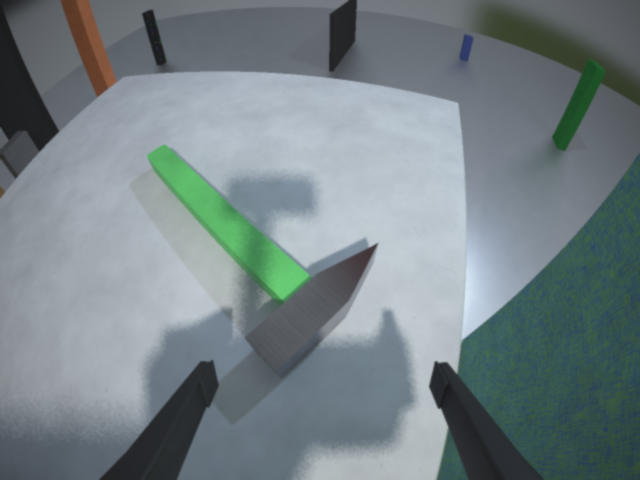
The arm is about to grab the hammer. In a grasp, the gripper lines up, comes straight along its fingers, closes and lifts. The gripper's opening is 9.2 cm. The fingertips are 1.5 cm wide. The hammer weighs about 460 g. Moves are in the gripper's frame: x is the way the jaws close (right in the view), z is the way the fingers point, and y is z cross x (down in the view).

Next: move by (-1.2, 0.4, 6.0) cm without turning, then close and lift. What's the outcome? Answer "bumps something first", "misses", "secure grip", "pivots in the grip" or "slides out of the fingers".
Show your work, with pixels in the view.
Open fingertips: (228, 314) and (381, 316)
Their height above the table: 1.5 cm
Way in: clear.
The fingers overlap it by 2.5 cm from their tips.
Width at the pads: 5.2 cm
Once gripped, the pads press on it head-on.
Weight: about 460 g
Center of mass: (296, 298)
The pads can hold that.
Answer: secure grip

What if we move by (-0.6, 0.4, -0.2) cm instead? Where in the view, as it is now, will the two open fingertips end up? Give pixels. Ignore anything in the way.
(203, 381) and (418, 385)

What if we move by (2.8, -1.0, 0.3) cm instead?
(279, 355) and (488, 345)

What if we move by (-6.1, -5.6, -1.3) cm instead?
(58, 255) and (274, 260)

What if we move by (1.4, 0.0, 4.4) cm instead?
(265, 324) and (432, 322)

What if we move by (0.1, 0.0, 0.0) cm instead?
(219, 373) and (434, 373)

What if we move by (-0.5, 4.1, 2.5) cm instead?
(232, 400) and (396, 402)

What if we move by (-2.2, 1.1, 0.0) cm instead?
(177, 385) and (379, 395)

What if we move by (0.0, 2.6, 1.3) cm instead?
(233, 395) and (415, 396)
